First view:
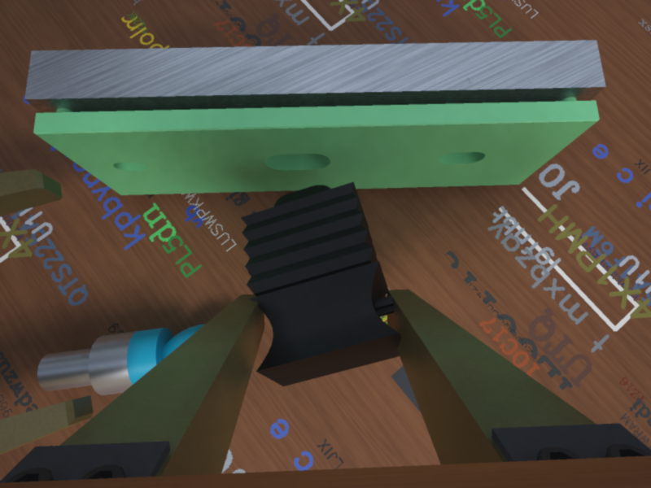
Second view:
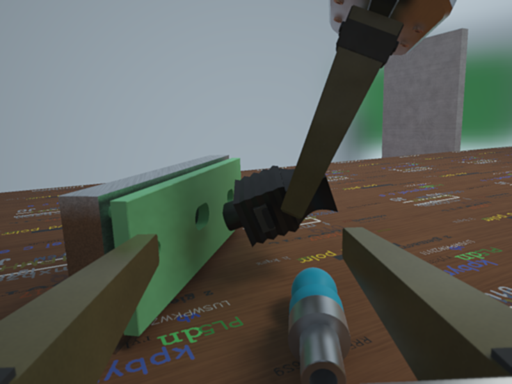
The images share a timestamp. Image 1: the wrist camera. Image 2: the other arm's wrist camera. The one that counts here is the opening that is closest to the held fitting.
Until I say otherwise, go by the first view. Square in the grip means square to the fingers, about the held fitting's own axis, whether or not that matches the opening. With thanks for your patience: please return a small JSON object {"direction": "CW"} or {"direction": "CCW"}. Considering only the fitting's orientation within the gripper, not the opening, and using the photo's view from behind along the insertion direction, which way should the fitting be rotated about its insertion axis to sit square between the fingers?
{"direction": "CW"}

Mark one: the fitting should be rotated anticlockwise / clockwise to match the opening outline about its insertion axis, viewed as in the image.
clockwise

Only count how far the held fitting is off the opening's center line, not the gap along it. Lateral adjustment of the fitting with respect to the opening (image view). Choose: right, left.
Left

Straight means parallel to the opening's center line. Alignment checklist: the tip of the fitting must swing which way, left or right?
right

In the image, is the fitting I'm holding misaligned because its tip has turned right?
No

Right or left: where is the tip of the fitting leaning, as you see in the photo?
left

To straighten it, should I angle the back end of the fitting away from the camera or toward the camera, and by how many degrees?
Away from the camera, 20 degrees

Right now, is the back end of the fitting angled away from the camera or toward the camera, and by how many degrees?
Toward the camera, 20 degrees
